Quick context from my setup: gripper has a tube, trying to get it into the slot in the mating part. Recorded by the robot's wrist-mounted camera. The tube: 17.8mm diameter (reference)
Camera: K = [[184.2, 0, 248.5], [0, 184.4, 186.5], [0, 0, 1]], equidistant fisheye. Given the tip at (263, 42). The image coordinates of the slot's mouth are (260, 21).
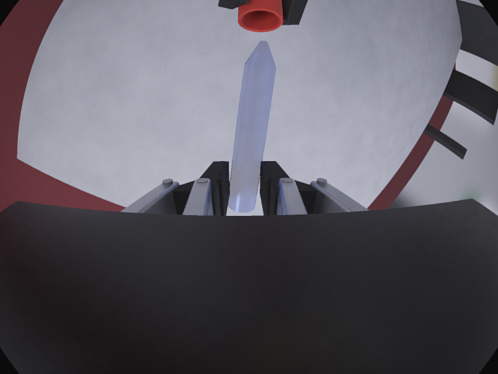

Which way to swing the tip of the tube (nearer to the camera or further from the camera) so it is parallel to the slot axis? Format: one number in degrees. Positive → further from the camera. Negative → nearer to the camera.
7
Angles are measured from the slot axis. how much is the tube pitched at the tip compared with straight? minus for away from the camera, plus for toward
+7°
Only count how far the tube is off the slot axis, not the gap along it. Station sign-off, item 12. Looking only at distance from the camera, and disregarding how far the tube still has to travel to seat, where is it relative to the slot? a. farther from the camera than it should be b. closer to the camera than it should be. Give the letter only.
a
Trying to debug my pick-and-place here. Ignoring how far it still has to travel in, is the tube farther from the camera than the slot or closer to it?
Farther
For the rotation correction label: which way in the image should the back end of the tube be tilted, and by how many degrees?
Right, 7°
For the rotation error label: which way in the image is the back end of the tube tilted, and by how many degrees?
Left, 7°
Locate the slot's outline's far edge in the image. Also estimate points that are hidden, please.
(260, 30)
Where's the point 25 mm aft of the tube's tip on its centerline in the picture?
(258, 81)
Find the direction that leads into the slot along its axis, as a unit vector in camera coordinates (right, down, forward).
[0.01, -0.97, -0.26]
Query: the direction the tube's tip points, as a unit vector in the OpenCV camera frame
[0.13, -0.92, -0.37]
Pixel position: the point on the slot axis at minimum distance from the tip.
(260, 40)
